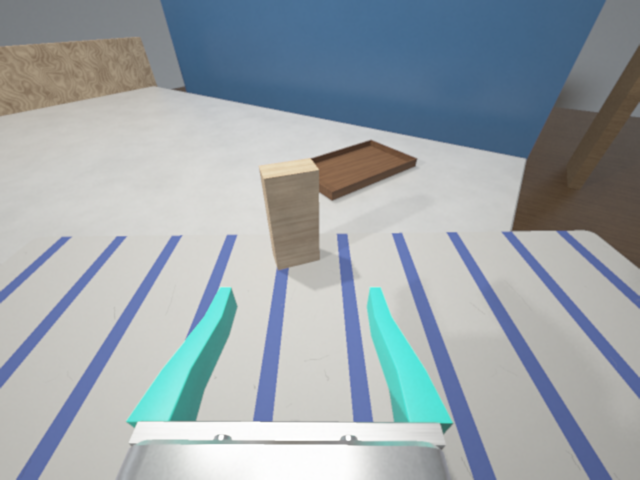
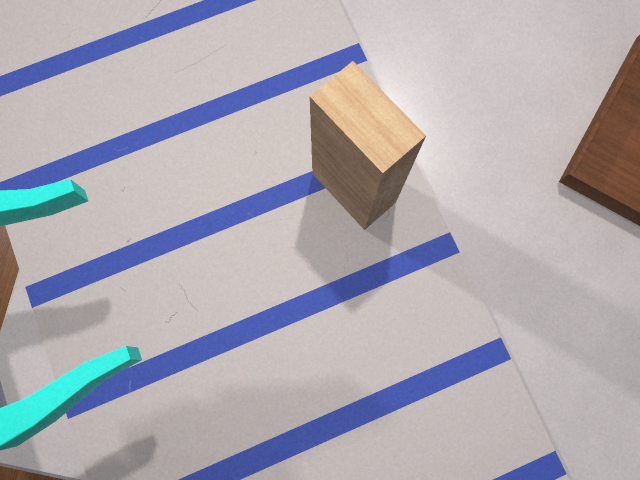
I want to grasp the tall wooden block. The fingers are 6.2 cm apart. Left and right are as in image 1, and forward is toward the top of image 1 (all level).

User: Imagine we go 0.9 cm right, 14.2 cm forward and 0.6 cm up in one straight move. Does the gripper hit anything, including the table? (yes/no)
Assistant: yes
